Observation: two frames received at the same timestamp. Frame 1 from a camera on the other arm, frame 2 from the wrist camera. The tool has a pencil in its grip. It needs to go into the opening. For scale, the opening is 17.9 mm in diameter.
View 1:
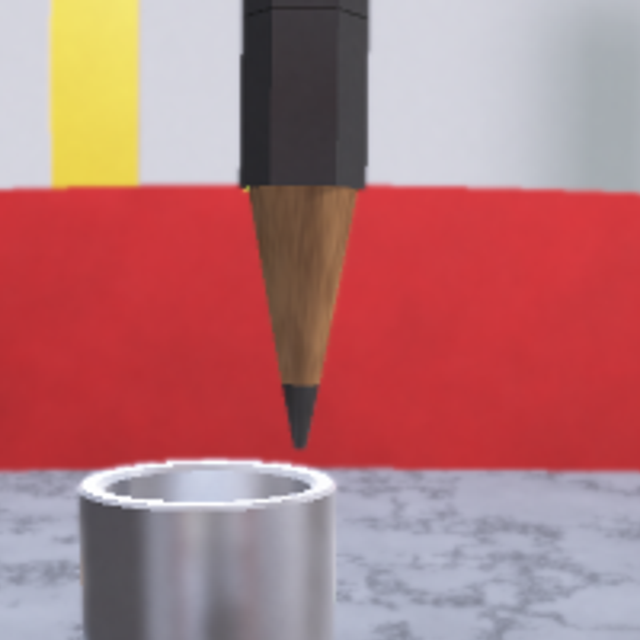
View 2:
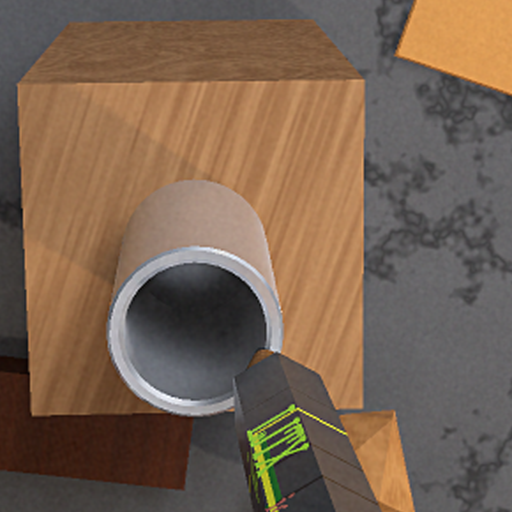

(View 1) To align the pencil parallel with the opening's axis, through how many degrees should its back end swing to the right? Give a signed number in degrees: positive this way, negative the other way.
0
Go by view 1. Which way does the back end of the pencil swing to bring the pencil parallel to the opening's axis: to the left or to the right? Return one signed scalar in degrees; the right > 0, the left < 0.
0
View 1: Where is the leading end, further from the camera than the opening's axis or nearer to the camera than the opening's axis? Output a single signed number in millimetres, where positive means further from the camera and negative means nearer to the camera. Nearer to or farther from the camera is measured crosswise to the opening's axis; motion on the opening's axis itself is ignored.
+2.3
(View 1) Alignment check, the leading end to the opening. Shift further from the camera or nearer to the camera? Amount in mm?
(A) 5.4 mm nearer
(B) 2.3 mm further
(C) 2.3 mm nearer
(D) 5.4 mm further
C
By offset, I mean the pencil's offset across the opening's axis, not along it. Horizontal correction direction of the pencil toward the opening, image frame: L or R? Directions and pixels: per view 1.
L
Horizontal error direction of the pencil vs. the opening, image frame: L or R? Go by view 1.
R
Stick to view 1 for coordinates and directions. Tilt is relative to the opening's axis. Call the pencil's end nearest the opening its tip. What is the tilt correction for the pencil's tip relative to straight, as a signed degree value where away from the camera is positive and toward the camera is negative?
+3°
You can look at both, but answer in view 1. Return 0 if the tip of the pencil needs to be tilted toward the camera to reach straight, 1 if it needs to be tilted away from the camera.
1
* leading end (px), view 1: (299, 448)
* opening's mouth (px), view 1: (206, 481)
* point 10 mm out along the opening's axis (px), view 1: (206, 365)
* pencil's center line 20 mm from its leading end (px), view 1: (302, 217)
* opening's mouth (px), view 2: (195, 333)
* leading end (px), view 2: (261, 351)
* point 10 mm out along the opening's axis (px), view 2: (195, 356)
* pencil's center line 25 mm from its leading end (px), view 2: (279, 405)
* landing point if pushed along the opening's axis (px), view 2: (260, 345)
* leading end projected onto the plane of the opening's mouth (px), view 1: (299, 476)
